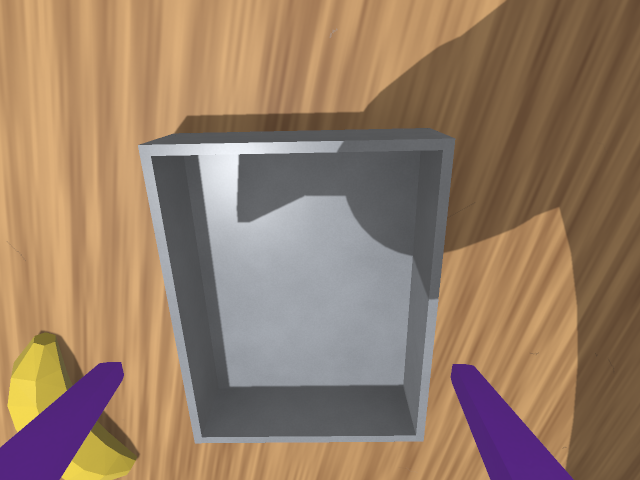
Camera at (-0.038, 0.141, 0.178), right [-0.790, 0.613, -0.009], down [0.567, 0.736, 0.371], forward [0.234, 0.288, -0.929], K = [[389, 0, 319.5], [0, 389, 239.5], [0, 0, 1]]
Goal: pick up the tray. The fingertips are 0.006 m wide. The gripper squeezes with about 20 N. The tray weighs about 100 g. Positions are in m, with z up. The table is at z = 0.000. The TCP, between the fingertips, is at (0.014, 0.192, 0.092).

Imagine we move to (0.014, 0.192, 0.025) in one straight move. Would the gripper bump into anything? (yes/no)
yes

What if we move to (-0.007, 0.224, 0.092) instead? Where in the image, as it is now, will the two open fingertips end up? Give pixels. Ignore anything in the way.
(259, 402) and (576, 404)

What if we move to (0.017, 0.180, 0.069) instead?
(126, 298) and (404, 300)
